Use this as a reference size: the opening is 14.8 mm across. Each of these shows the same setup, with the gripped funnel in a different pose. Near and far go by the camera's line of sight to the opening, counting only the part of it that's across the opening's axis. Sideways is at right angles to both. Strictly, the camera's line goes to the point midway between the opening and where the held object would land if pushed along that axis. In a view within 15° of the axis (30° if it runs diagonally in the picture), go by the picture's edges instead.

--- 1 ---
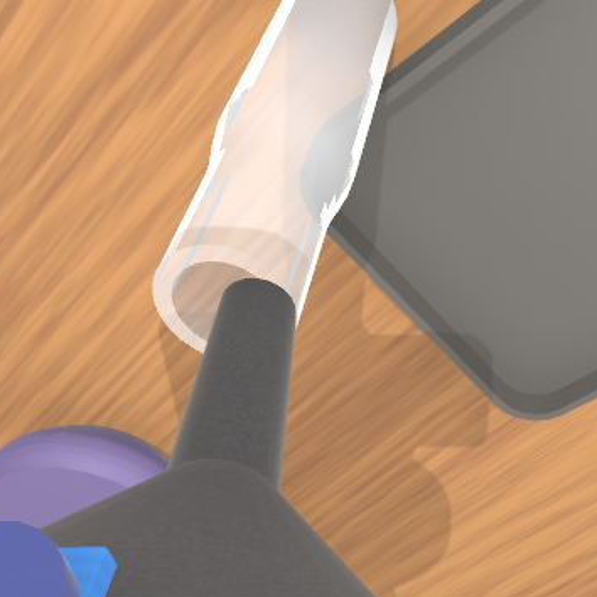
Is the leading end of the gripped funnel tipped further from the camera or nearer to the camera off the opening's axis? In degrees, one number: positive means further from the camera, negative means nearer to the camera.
3
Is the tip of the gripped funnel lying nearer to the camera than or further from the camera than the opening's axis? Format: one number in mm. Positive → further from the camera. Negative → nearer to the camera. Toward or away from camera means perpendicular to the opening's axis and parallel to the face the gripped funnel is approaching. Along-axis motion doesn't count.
-2.4
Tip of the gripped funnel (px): (258, 309)
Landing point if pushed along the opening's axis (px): (259, 306)

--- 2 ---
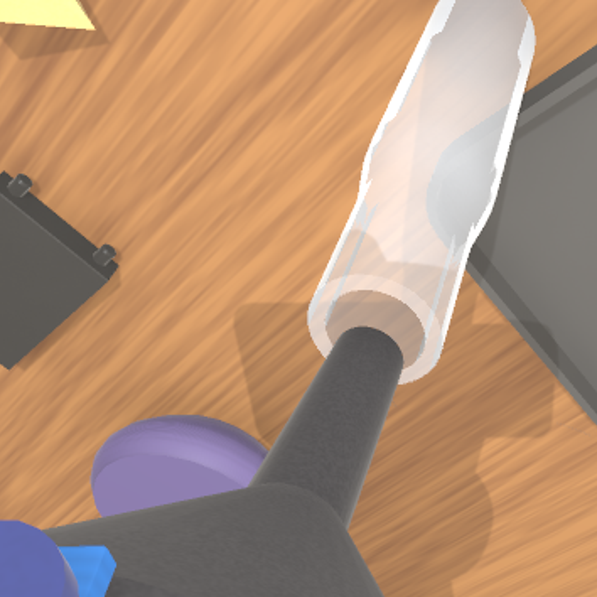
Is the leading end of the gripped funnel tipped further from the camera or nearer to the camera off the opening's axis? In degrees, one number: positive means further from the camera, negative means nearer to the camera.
6
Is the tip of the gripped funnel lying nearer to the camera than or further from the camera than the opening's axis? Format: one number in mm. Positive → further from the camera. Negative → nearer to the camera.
3.4
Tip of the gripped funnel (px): (369, 357)
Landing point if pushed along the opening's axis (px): (371, 350)

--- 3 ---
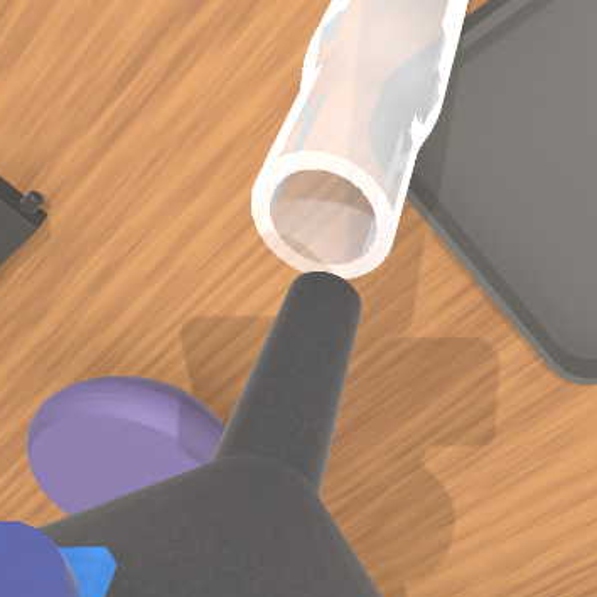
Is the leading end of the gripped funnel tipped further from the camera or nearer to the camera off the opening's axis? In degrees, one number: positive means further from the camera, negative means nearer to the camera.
0
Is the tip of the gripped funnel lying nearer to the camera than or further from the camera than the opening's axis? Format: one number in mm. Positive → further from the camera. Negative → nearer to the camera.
7.5
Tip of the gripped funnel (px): (325, 302)
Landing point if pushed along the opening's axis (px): (335, 271)

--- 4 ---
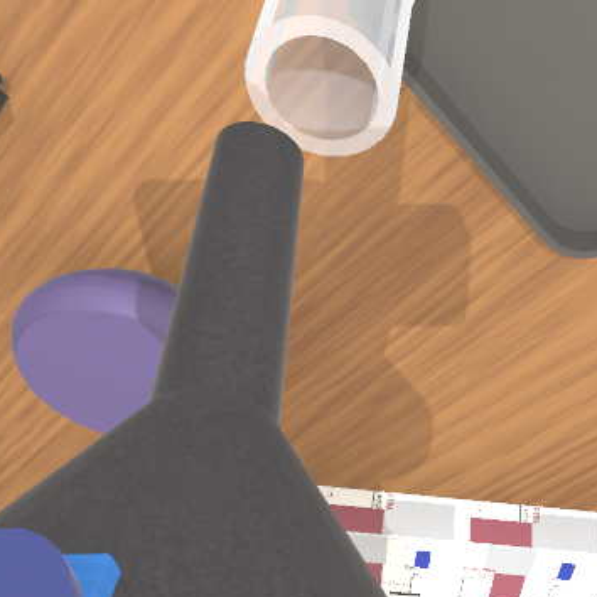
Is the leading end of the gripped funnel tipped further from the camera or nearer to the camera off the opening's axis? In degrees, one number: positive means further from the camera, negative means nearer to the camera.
-9
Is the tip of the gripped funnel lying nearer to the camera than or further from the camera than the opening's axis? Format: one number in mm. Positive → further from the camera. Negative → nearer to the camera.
-0.3
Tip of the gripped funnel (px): (260, 156)
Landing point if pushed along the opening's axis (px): (283, 72)

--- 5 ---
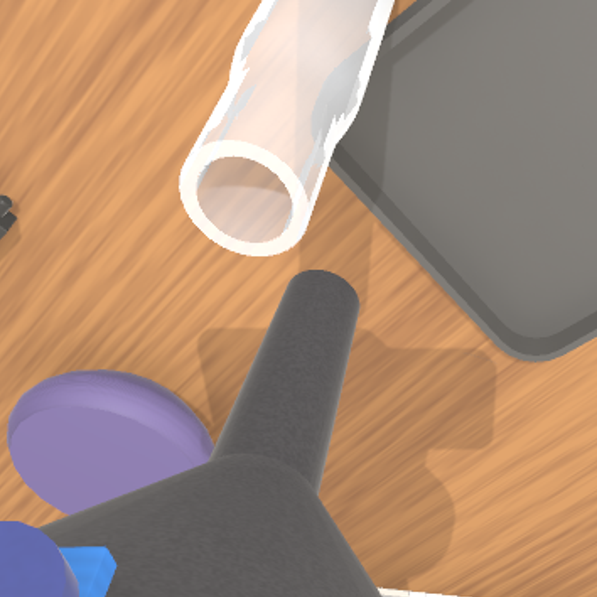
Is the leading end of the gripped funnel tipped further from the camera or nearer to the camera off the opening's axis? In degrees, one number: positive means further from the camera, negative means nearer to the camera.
-1
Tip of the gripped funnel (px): (323, 300)
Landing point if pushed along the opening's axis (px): (349, 211)

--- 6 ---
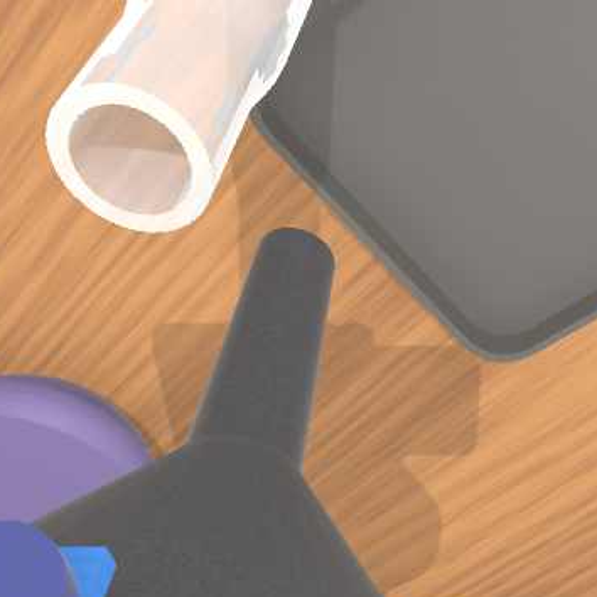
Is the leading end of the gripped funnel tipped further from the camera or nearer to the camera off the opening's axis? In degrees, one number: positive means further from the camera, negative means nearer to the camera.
-5
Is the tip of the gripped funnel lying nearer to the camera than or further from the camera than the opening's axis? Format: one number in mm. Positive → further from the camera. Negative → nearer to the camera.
0.2
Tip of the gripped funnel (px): (296, 259)
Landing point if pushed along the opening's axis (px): (299, 249)

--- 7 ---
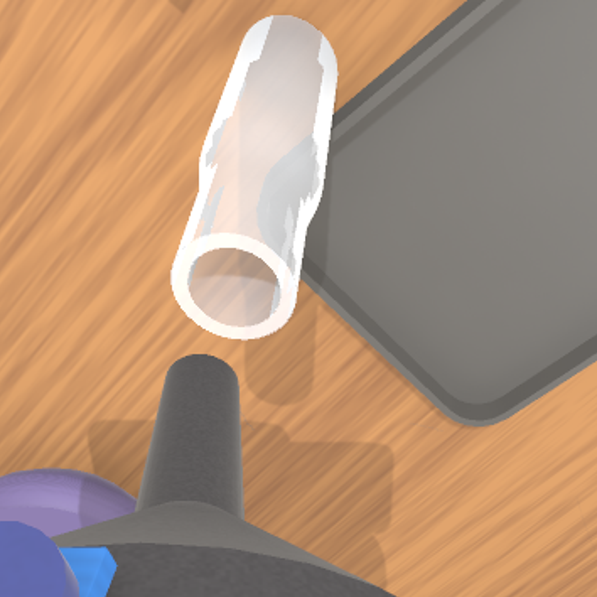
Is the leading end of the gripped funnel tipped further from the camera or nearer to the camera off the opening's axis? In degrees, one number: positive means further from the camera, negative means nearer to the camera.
7
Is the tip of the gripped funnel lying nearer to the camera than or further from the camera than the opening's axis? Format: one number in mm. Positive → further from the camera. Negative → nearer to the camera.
2.5
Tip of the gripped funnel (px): (202, 384)
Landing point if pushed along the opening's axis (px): (224, 299)

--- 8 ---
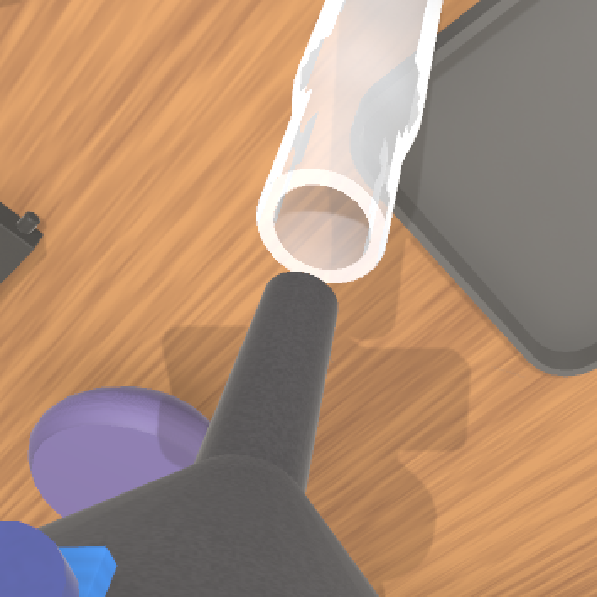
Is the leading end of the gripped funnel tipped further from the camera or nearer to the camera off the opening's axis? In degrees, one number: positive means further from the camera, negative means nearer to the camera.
0
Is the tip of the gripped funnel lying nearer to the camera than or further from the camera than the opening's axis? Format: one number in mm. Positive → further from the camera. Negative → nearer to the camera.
0.0
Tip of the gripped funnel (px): (301, 302)
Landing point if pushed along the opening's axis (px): (322, 228)
